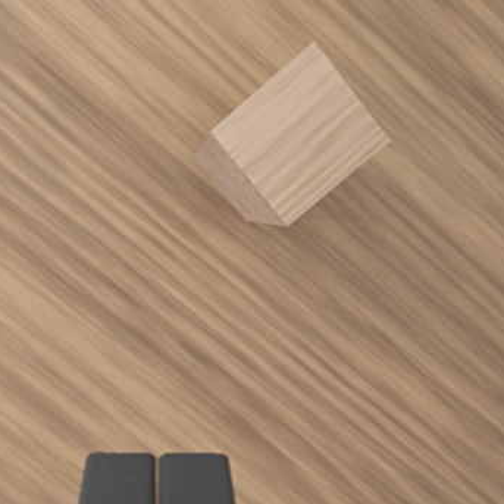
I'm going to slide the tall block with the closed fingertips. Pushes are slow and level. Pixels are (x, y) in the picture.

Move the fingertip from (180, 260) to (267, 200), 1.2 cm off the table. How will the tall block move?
It slides, and turns counterclockwise by about 35° (seen from above).
